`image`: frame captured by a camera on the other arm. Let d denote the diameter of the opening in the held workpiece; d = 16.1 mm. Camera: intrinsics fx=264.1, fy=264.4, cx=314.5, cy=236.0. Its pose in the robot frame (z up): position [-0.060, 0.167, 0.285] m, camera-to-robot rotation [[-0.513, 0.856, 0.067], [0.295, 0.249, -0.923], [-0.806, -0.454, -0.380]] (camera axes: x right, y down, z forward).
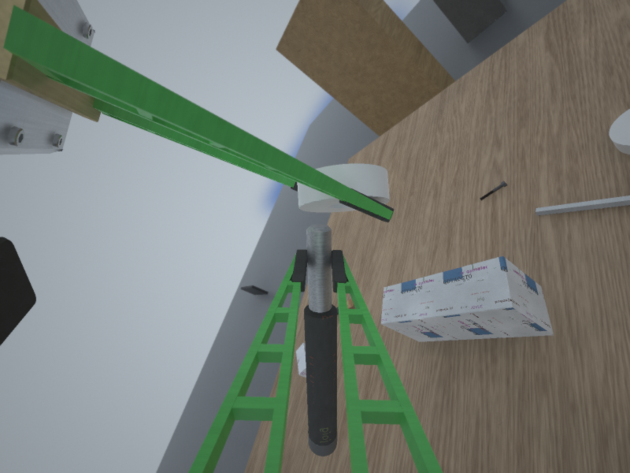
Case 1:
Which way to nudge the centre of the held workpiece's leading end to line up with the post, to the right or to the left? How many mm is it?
13.3 mm left

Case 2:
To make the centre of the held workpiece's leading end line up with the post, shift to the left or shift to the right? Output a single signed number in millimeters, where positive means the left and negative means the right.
13.3

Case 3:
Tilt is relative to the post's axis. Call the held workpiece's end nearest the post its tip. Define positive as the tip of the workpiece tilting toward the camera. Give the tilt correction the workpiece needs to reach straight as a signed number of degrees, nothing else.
-18

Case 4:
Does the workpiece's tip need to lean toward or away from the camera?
It needs to lean away from the camera.

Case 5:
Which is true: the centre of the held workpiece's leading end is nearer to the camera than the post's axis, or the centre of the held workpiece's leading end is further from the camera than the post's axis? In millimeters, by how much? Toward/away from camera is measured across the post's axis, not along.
Unclear from this view: probably between 3.0 mm nearer and 8.0 mm further. I'd look again from closer, or from another side.

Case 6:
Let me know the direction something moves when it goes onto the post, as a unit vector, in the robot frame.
[0.83, 0.00, -0.56]

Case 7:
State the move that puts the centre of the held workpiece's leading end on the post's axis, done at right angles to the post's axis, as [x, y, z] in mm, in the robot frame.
[7.8, -0.2, 11.7]

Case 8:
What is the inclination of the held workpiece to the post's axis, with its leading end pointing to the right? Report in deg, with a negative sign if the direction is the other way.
3

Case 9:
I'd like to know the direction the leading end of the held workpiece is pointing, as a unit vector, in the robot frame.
[0.82, 0.31, -0.49]
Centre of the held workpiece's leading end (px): (343, 205)
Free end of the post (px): (318, 225)
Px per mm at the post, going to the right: 1.9
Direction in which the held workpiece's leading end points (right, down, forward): [0.06, 1.00, -0.05]
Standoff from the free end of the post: 9.8 mm
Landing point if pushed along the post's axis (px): (343, 223)
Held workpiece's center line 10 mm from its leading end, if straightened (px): (343, 186)
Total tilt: 18°
